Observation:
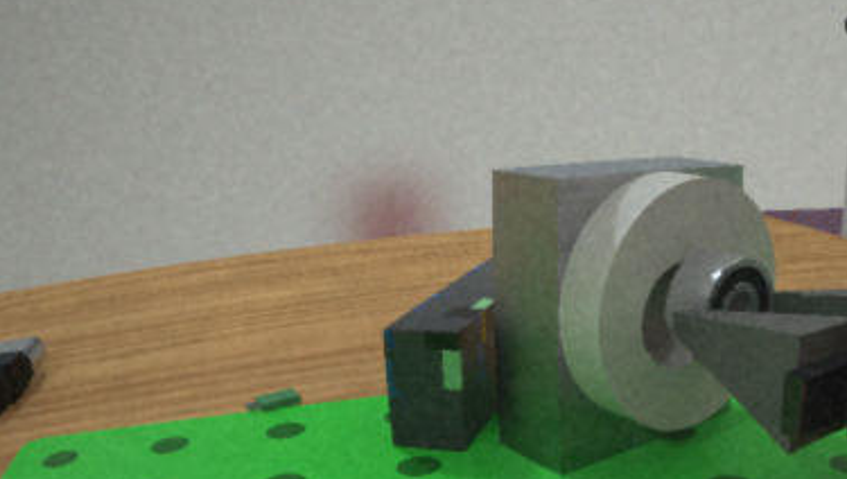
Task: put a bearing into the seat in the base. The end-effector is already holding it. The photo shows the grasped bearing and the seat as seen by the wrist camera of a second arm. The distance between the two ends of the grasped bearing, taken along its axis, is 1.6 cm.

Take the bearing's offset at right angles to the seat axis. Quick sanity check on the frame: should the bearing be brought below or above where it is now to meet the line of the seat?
Below
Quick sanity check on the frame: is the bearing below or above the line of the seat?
Above
